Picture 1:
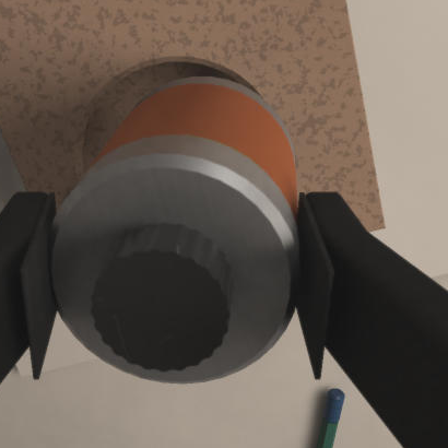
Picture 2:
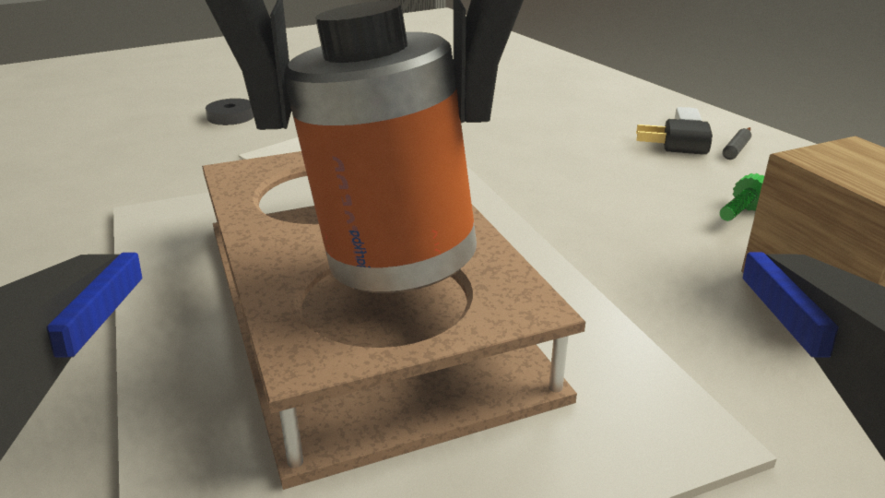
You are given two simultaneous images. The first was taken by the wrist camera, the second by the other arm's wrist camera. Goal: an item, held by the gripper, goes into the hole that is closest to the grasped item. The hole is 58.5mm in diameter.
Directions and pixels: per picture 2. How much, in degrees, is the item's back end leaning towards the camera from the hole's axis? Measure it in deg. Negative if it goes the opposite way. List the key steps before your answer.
Leading end at x=403, y=256
50 mm back along its center line: x=378, y=119
If it were straight, that would be at x=399, y=119
The difference has a component of 2.9 px away from the camera
At about 1.12 px/mm, that's 2.9 / 1.12 = 2.6 mm
Its back end leans asin(2.6 / 50) = 3° that way, so its leading end points towards the camera
Answer: -3
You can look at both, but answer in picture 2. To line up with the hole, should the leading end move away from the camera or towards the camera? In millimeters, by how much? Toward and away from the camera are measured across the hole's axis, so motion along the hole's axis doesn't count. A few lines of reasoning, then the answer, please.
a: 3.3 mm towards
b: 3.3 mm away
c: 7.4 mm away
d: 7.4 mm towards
Picture 2: leading end at x=403, y=256, hole at x=384, y=292
Picture 1: leading end at x=203, y=165, hole at x=178, y=160
Let g be the gap along the axis, d the offset away from picture 2's camera, and s the offset to the right in picture 2
s ≈ 7.3 mm
In picture 2 it looks 12.0 mm out along the axis: 0.83 g + 0.55 d - 0.01 s = 12.0
In picture 1 it looks 1.5 mm out along the axis: 0.36 g - 0.93 d + 0.02 s = 1.5
Solving: g = 12.3 mm, d = 3.3 mm
Answer: a
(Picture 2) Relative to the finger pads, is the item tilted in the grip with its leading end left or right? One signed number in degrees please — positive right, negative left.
7
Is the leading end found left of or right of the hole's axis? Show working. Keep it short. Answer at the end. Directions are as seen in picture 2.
Leading end at x=403, y=256, hole at x=384, y=292
Gap along the axis ≈ 12.3 mm
Pushed straight in, it lands at x=404, y=286
Its miss has a component of 20.7 px right
Scale that way ≈ 2.83 px/mm
Offset = 20.7 / 2.83 = 7.3 mm
Answer: Right
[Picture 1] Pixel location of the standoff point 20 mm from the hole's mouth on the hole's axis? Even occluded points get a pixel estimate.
x=178, y=186
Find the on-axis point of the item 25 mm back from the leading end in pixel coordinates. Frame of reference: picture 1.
x=194, y=197
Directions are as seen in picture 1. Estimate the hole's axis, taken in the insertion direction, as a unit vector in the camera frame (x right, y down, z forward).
[0.00, -0.49, 0.87]
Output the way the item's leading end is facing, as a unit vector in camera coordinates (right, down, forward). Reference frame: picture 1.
[0.13, -0.44, 0.89]
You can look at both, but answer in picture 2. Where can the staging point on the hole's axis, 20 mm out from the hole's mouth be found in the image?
x=381, y=243
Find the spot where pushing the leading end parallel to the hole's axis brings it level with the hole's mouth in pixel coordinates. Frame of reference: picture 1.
x=202, y=150
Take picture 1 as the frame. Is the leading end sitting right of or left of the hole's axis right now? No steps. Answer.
Right
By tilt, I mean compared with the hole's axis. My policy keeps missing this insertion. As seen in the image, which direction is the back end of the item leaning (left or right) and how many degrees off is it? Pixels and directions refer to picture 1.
Left, 7 degrees
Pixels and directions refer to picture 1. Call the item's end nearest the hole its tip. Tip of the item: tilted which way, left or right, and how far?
7° to the right
